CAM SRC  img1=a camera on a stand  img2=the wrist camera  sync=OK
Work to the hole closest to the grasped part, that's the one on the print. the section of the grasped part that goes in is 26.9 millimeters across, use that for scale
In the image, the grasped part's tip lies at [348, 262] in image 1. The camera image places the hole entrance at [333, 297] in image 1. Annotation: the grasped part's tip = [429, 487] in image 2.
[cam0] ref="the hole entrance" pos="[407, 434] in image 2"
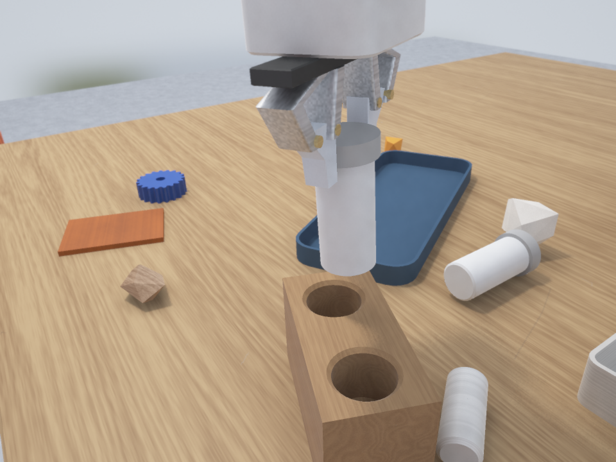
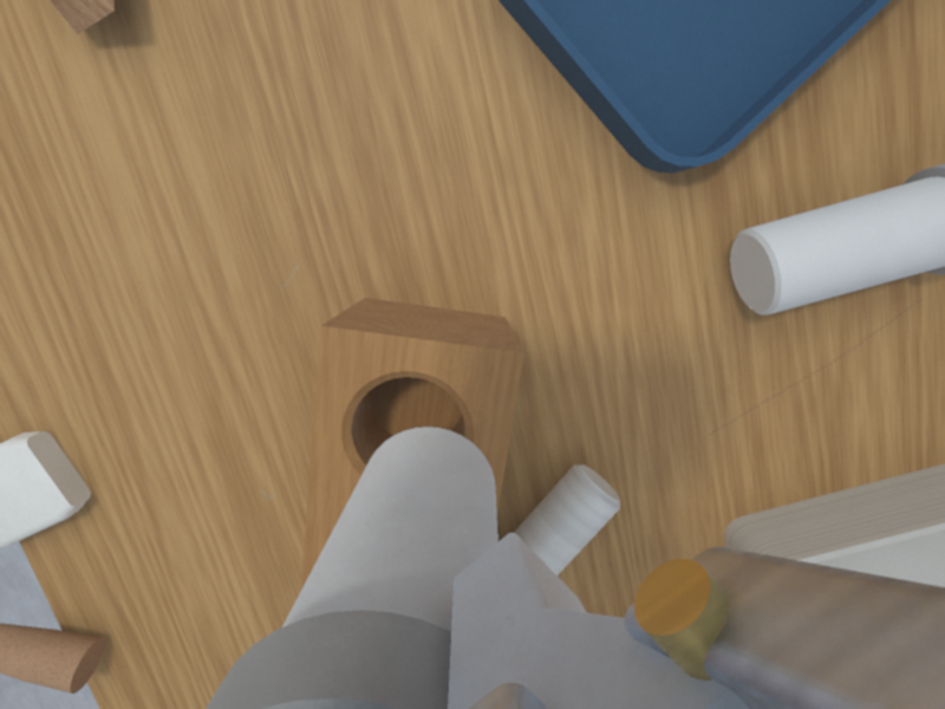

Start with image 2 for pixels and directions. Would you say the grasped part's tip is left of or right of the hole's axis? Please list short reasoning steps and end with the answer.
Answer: Leading end at [429, 487], hole at [407, 434]
Gap along the axis ≈ 21.3 mm
Pushed straight in, it lands at [435, 446]
Its miss has a component of 29.0 px right
Scale that way ≈ 4.1 px/mm
Offset = 29.0 / 4.1 = 7.1 mm
So: Right

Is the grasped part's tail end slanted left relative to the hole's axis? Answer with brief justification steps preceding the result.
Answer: Leading end at [429, 487]
30 mm back along its center line: [408, 582]
If it were straight, that would be at [417, 583]
The difference has a component of 8.5 px left
At about 6.75 px/mm, that's 8.5 / 6.75 = 1.3 mm
Its tail end leans asin(1.3 / 30) = 2° that way, so its leading end points right
So: Yes

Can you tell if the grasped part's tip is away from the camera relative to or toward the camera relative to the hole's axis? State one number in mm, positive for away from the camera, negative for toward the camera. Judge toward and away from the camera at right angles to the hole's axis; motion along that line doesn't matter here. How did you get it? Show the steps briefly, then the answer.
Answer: Image 2: leading end at [429, 487], hole at [407, 434]
Image 1: leading end at [348, 262], hole at [333, 297]
Let g be the gap along the axis, d the offset away from image 2's camera, and s the offset to the right in image 2
s ≈ 7.1 mm
In image 2 it looks 9.1 mm out along the axis: 0.38 g + 0.92 d - 0.07 s = 9.1
In image 1 it looks 17.0 mm out along the axis: 0.81 g - 0.58 d + 0.1 s = 17.0
Solving: g = 21.3 mm, d = 1.6 mm
So: 1.6
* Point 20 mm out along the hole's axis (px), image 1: [333, 264]
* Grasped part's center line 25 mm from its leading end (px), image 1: [346, 217]
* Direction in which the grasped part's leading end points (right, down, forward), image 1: [0.07, 0.87, 0.48]
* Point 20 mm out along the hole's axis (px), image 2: [397, 471]
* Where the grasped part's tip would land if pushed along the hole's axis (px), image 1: [348, 297]

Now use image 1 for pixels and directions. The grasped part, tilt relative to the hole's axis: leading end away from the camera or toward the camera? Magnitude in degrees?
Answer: 0 degrees
